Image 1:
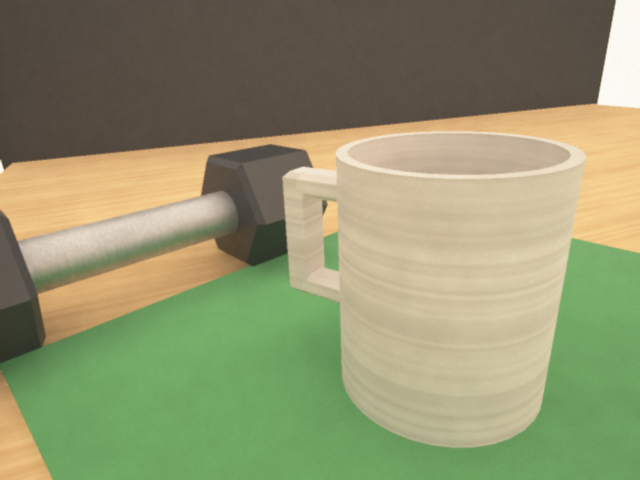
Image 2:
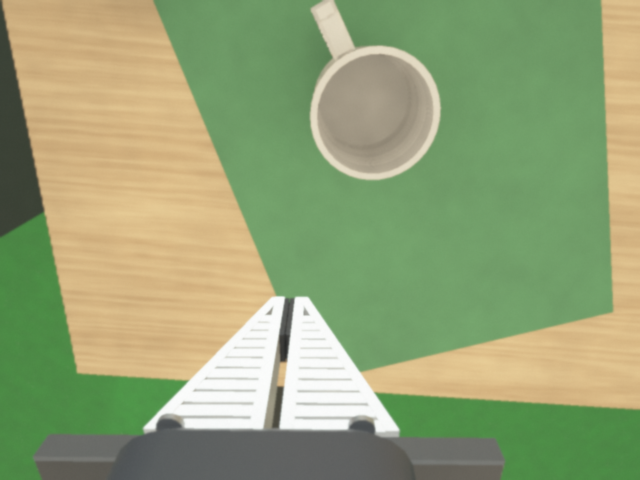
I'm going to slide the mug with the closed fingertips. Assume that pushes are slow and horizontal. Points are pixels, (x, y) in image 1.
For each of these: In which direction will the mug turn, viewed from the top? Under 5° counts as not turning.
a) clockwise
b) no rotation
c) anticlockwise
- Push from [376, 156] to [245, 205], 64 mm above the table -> c
